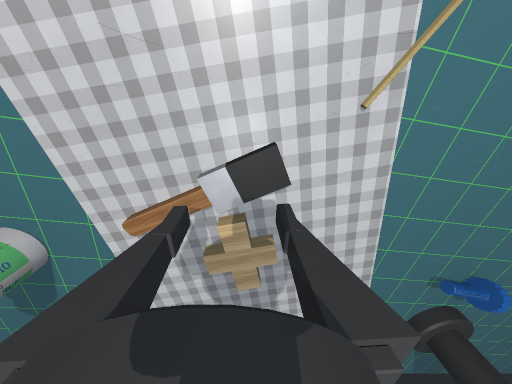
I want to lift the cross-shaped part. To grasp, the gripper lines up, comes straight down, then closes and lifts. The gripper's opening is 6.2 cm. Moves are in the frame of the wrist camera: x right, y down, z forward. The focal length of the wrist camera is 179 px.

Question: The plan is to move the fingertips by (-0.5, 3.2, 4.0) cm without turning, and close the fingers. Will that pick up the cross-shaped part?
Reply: No.

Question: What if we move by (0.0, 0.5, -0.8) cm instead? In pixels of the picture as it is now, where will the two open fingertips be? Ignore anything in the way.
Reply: (185, 224) and (277, 222)

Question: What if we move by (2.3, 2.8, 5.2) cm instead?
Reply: (231, 236) and (292, 234)
